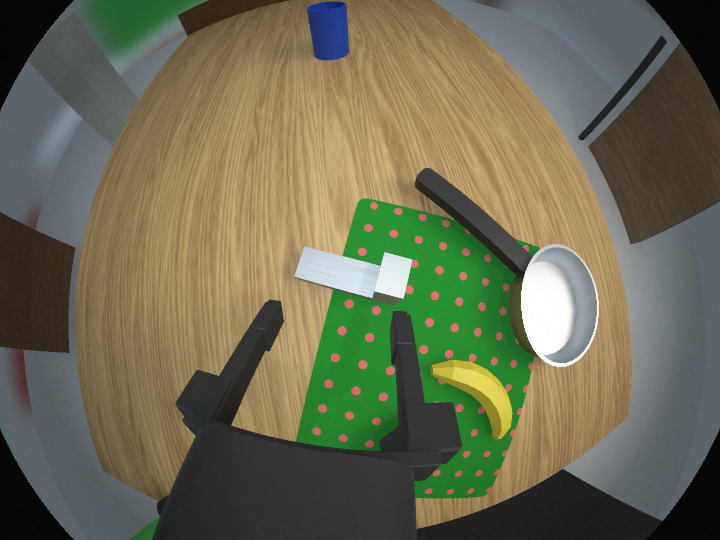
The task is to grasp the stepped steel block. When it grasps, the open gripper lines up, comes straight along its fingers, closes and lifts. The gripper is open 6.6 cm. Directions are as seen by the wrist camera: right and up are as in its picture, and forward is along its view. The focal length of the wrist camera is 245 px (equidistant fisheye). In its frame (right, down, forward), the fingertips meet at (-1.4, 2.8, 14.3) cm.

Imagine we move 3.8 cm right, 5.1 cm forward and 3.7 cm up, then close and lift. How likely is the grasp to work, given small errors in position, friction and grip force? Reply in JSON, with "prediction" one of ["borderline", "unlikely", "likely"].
{"prediction": "likely"}

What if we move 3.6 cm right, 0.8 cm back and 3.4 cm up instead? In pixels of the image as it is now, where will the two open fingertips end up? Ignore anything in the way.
(339, 254) and (454, 263)

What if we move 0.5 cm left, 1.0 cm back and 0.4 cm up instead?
(268, 307) and (383, 318)

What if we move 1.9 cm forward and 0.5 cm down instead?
(291, 314) and (387, 323)

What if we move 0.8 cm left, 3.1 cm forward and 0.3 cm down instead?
(285, 308) and (375, 317)

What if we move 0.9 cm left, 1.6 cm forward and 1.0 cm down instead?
(277, 321) and (373, 331)

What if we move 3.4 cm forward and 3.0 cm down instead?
(298, 343) and (384, 351)

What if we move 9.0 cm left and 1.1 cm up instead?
(173, 289) and (246, 301)

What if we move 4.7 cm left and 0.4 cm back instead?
(215, 309) and (310, 322)
